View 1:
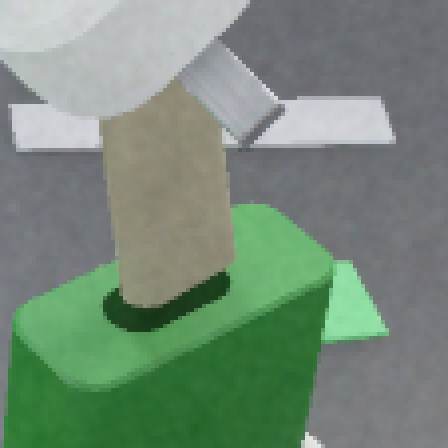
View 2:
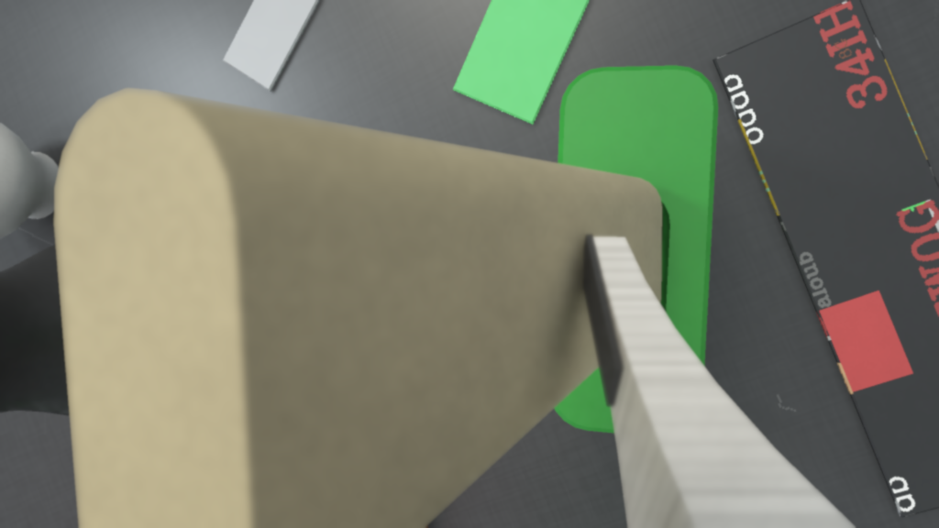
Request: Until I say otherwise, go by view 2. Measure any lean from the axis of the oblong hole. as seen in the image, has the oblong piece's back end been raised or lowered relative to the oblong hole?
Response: it's been lowered.
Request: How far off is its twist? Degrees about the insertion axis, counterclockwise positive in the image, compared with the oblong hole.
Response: +2
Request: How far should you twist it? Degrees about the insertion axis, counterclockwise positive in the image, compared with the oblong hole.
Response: -2
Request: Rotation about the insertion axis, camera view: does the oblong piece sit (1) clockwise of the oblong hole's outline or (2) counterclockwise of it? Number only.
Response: 2
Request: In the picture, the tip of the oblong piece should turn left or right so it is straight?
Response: left
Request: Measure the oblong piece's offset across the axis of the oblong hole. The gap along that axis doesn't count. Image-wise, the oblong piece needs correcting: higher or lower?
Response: Lower
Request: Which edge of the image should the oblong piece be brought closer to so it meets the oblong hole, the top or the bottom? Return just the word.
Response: bottom
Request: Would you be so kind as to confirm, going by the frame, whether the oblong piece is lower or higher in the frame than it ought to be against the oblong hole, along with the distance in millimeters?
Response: Higher, 4 mm
